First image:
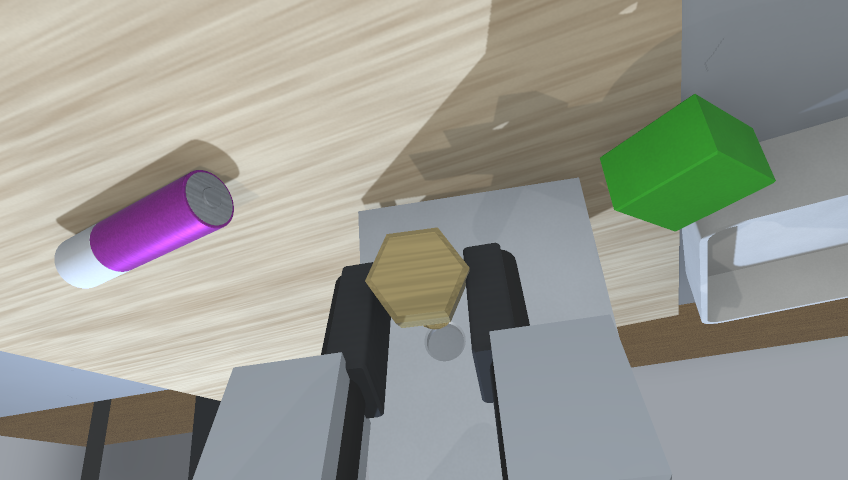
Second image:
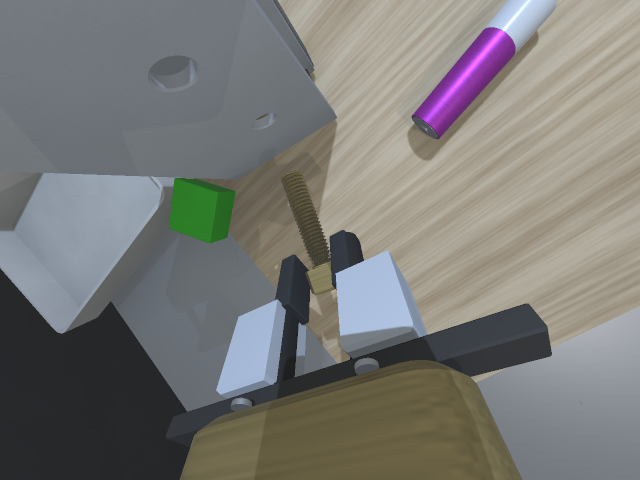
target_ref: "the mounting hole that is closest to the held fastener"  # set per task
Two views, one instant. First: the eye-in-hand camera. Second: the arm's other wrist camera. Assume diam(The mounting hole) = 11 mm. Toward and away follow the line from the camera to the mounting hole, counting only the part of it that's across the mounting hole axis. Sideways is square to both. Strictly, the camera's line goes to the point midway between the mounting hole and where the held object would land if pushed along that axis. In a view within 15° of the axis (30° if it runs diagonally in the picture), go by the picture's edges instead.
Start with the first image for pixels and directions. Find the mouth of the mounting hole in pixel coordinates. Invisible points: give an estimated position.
(444, 340)
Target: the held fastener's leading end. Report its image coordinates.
(434, 310)
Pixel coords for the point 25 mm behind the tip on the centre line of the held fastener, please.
(427, 296)
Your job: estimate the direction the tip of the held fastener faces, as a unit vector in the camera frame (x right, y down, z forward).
[0.08, 0.23, 0.97]
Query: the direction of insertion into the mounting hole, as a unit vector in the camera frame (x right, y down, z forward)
[0.15, 0.43, 0.89]
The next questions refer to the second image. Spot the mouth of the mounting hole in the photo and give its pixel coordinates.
(264, 121)
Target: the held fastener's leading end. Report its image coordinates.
(291, 175)
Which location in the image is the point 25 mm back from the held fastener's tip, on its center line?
(310, 229)
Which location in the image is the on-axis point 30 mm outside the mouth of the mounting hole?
(297, 186)
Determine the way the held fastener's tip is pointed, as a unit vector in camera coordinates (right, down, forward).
[-0.34, -0.93, 0.12]
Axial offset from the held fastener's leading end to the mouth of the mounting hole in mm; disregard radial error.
25 mm
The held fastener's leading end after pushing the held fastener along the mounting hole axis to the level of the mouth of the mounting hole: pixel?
(264, 122)
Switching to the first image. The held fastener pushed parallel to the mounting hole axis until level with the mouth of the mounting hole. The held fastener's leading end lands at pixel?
(445, 338)
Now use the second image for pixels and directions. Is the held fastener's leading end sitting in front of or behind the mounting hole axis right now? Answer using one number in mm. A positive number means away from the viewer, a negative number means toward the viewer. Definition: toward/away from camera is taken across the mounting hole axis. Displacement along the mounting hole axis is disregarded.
1
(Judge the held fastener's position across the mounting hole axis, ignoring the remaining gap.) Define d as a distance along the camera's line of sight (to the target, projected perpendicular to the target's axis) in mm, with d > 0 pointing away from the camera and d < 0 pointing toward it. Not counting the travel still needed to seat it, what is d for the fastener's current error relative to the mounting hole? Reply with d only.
1
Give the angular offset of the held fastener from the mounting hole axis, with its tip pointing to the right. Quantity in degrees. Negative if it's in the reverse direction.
6
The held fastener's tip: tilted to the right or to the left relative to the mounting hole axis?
Right
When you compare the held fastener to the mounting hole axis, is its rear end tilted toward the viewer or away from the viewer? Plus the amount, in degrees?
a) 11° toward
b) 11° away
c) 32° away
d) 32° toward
a
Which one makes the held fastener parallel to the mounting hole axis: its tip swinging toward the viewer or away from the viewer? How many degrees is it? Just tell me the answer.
Toward, 11°
